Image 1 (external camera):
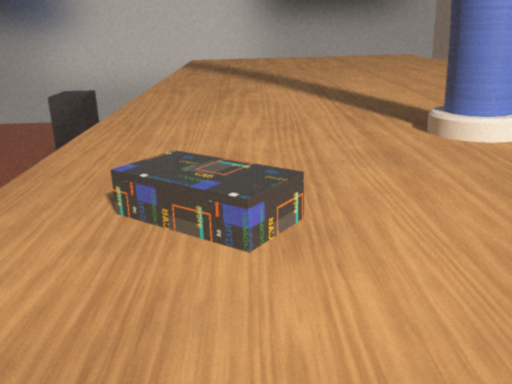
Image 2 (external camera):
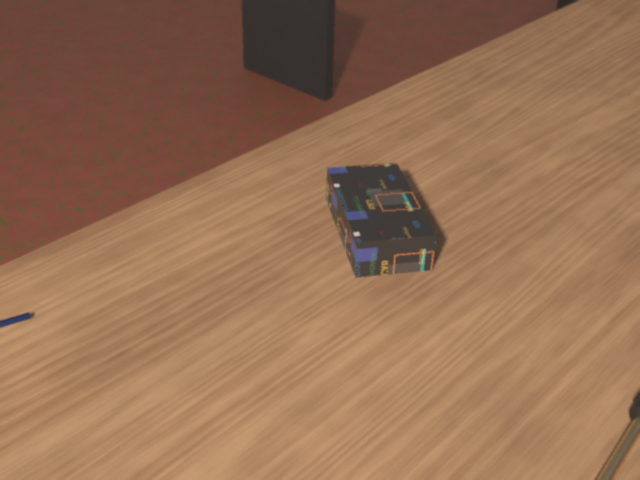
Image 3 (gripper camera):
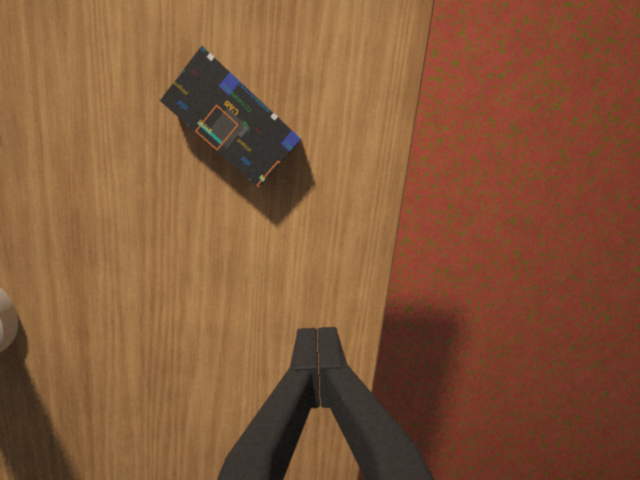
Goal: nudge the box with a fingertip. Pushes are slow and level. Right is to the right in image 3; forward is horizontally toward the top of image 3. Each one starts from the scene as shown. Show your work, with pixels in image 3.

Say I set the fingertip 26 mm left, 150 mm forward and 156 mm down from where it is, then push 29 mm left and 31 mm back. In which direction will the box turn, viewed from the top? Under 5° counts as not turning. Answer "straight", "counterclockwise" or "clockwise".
Center of mass: [235, 121]
Path: [279, 65] to [244, 108]
The line of the push goes through the center of mass.
That leaves almost no lever to turn it.
Answer: straight

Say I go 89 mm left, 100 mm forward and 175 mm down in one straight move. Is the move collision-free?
Path of the gripper's tip: [317, 345] to [209, 133]
Height above the table: 171 mm to -4 mm
After 182 mm, a finger hits the box at [232, 164].
Answer: No

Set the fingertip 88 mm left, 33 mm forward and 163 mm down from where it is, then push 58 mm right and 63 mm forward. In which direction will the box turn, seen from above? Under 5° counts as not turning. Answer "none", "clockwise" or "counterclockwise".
Center of mass: [235, 121]
Path: [212, 212] to [276, 137]
Looking along the push, its line passes 32 mm right of the center of mass.
Pushing on the right turns it counterclockwise.
Answer: counterclockwise

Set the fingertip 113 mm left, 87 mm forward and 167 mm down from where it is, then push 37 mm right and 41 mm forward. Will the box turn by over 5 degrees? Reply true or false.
Center of mass: [235, 121]
Path: [179, 149] to [220, 97]
Looking along the push, its line passes 22 mm left of the center of mass.
Pushing on the left turns it clockwise.
Answer: true

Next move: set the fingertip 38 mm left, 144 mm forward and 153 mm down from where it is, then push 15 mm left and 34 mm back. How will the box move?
Center of mass: [235, 121]
Path: [263, 73] to [246, 118]
Looking along the push, its line passes 9 mm left of the center of mass.
Pushing on the left turns it clockwise.
Answer: It slides, and turns clockwise by about 10° (seen from above).

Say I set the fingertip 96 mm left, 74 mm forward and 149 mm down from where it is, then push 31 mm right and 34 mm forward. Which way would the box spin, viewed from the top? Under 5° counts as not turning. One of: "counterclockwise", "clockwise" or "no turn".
Center of mass: [235, 121]
Path: [194, 166] to [231, 121]
The line of the push goes through the center of mass.
That leaves almost no lever to turn it.
Answer: no turn

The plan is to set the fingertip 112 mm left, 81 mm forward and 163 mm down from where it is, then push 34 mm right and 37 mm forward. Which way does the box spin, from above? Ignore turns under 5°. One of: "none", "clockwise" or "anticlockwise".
Center of mass: [235, 121]
Path: [180, 157] to [217, 110]
Looking along the push, its line passes 17 mm left of the center of mass.
Pushing on the left turns it clockwise.
Answer: clockwise
